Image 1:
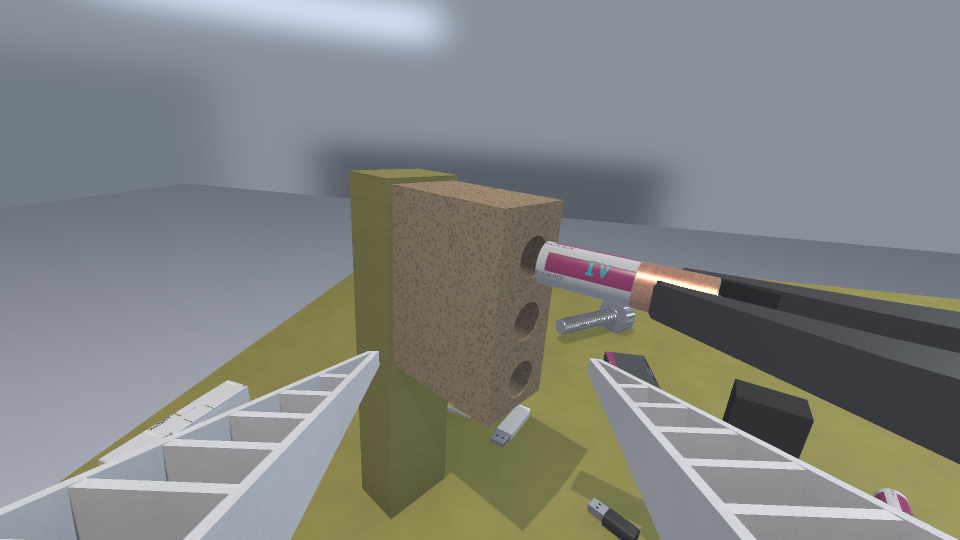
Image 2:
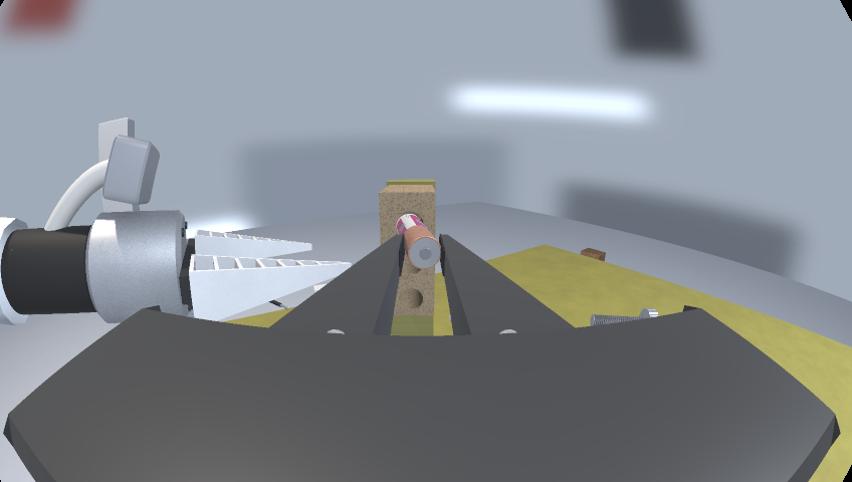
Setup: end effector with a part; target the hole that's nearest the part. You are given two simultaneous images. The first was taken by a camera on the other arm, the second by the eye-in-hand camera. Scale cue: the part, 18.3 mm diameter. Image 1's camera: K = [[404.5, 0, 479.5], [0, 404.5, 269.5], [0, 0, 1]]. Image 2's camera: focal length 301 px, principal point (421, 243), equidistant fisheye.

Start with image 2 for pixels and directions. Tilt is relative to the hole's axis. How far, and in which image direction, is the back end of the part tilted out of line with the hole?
10° to the right
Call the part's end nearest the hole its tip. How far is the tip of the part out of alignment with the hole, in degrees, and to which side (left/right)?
10 degrees, left
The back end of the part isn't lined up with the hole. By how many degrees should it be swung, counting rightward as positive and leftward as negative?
-10°
